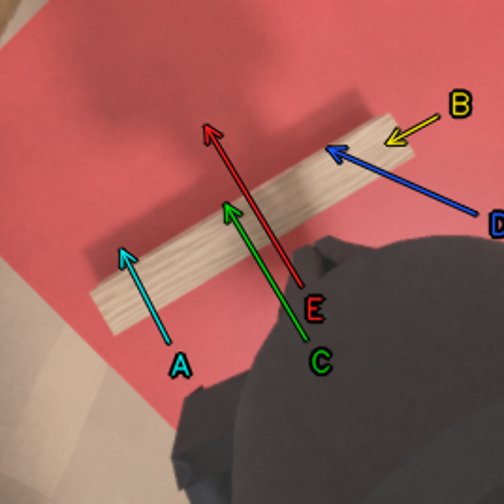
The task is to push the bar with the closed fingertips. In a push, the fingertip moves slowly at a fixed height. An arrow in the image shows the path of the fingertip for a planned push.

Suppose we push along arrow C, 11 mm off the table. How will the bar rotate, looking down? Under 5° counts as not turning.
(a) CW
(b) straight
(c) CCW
a
